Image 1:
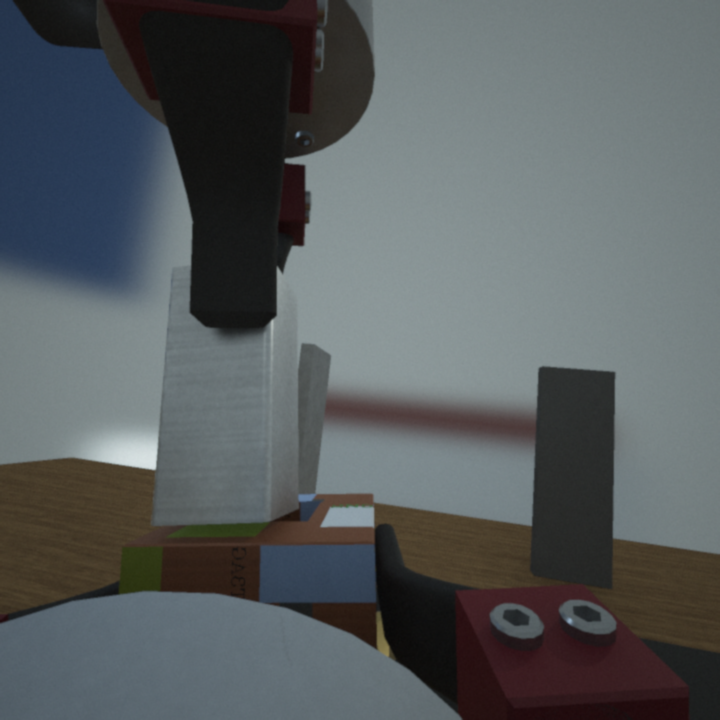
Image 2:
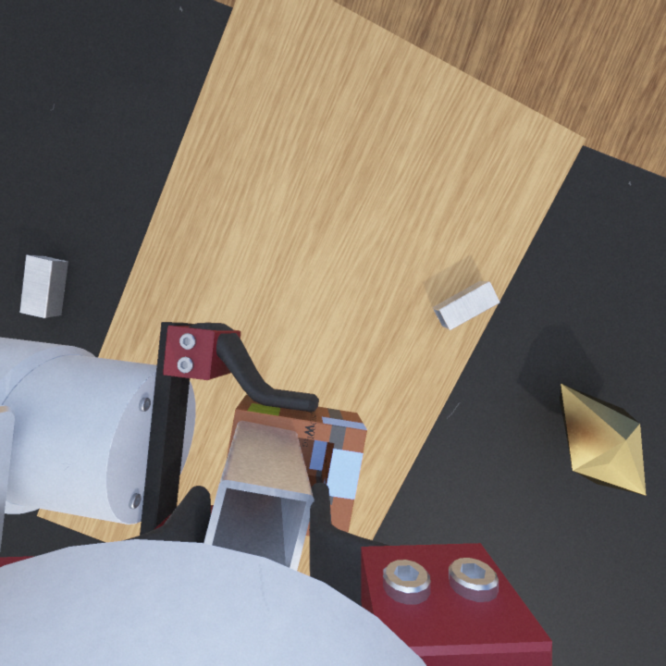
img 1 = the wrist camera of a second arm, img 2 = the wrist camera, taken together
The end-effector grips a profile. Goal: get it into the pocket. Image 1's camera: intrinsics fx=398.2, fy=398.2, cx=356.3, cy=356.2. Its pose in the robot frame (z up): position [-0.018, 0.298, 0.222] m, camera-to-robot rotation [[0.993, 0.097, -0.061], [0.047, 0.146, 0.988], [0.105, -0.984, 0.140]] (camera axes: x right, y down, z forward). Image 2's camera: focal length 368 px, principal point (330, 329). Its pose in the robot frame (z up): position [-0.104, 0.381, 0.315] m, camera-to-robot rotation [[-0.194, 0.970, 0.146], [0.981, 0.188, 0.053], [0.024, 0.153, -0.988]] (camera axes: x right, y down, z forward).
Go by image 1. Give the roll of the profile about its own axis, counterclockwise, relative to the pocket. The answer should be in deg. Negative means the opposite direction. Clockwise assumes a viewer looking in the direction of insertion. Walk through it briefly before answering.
Across its leading end, its midline runs from (180, 517) to (286, 514)
Matched to the pocket, that would run from (178, 518) to (287, 513)
So it's rolled about 4° clockwise
So: -4
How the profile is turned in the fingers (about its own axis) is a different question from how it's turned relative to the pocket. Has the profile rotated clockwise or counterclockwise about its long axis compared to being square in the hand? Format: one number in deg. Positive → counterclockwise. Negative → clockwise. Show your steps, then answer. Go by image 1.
Across its leading end, its midline runs from (180, 517) to (286, 514)
Square in the fingers, that would run from (174, 519) to (288, 512)
So it's rolled about 15° clockwise
So: -15
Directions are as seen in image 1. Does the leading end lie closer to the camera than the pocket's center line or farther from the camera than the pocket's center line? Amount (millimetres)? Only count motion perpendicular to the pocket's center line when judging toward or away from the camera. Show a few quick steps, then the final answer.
Image 1: leading end at (232, 515), pocket at (267, 510)
Image 2: leading end at (261, 455), pocket at (299, 468)
Let g be the gap along the axis, d the offset away from image 1's camera, and s the offset to the right in image 1
s ≈ -6.6 mm
In image 1 it looks -0.5 mm out along the axis: 0.98 g + 0.19 d + 0.01 s = -0.5
In image 2 it looks -12.5 mm across the axis (right is positive): 0.99 d + 0.13 s = -12.5
Solving: g = 1.8 mm, d = -11.8 mm
So: closer, 11.8 mm
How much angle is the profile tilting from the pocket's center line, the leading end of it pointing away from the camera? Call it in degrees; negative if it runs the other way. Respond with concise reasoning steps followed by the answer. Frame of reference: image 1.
If it were straight, the profile would be seen about 79° from end-on
It's seen about 84° from end-on
Its tail end leans 84 - 79 = 5° farther from the camera, so its leading end points closer to the camera
So: -5
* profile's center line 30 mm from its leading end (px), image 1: (238, 356)
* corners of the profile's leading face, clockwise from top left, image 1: (146, 526), (206, 511), (300, 507), (268, 522)
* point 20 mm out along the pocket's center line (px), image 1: (269, 415)
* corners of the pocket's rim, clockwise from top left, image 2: (274, 433), (334, 443), (323, 502), (263, 493)
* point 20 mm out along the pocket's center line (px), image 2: (298, 497)
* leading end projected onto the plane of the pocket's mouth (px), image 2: (261, 453)
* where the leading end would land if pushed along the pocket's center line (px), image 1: (232, 525)
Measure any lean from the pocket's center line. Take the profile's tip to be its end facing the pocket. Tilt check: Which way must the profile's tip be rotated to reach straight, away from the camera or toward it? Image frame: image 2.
The tip must be rotated 2° toward the camera.
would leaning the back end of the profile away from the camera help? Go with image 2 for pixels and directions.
yes
